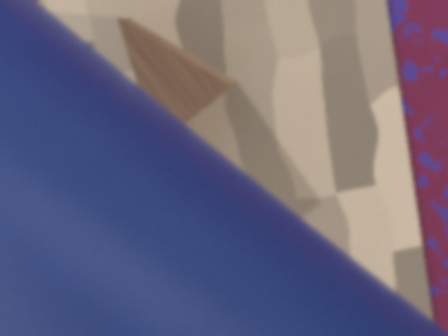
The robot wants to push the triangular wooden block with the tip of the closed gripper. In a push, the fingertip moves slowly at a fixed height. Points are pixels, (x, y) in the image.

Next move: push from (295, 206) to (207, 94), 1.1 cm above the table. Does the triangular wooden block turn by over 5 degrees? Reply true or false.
true
